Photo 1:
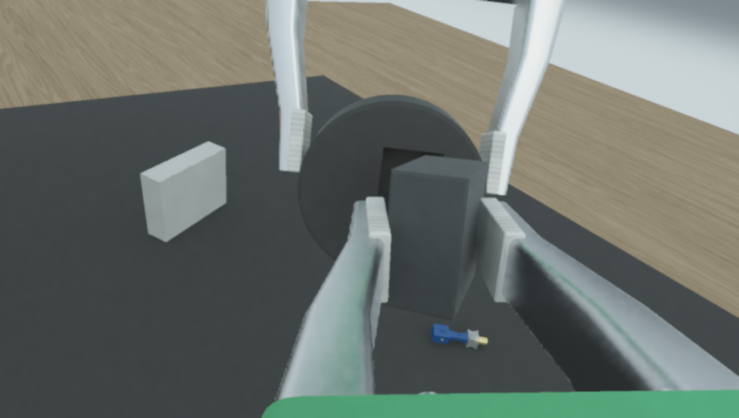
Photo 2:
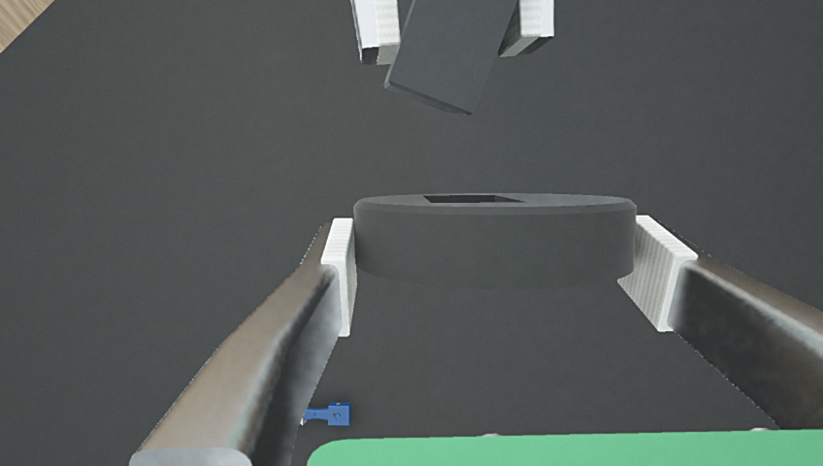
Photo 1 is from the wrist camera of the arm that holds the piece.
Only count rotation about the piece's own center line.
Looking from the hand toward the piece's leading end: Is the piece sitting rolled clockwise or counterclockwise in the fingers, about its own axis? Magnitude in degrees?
Clockwise, 2.3°
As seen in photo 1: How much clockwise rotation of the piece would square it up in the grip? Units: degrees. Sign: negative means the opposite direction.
-2.3
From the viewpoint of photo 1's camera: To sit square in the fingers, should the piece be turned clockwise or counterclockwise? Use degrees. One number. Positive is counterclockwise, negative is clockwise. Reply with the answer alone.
2.3
